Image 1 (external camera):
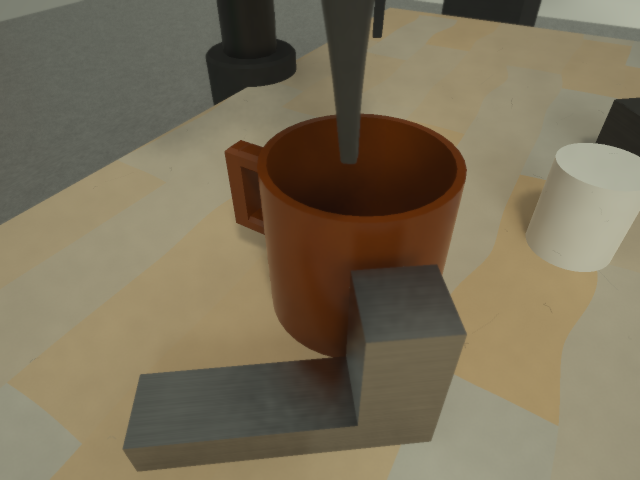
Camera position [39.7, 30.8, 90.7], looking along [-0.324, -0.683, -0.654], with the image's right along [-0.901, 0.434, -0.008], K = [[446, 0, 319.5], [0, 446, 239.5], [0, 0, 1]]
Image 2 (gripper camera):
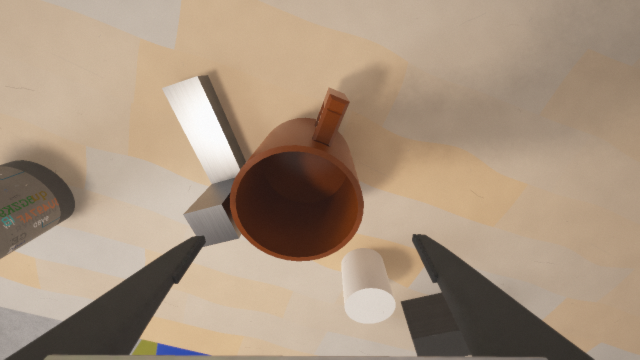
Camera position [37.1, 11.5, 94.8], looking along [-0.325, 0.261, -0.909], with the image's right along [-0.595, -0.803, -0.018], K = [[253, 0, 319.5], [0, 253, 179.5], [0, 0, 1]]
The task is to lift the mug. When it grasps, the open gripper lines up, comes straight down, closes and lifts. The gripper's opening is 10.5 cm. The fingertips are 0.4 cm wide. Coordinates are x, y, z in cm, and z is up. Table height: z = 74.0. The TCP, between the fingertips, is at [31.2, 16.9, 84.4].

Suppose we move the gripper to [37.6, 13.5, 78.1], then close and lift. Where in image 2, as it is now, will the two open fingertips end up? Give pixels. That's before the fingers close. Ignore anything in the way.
[210, 81] and [379, 77]

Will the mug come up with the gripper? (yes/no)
no

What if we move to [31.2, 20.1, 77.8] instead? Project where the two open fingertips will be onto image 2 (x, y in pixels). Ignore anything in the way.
[213, 205] and [348, 203]

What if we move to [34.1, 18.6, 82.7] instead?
[159, 197] and [349, 195]

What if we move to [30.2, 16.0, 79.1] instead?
[256, 194] and [406, 193]

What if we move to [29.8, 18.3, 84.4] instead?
[206, 267] and [400, 266]

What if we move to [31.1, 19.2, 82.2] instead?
[196, 233] and [367, 232]

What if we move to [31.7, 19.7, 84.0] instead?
[167, 250] and [359, 249]

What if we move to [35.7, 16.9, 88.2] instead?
[48, 219] and [380, 216]

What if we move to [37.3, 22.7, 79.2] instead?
[112, 171] and [265, 169]
